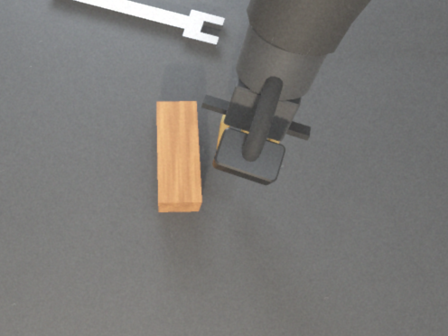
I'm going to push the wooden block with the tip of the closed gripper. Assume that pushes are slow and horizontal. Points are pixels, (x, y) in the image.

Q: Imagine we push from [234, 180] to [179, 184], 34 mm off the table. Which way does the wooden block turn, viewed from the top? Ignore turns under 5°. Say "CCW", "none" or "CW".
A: CW
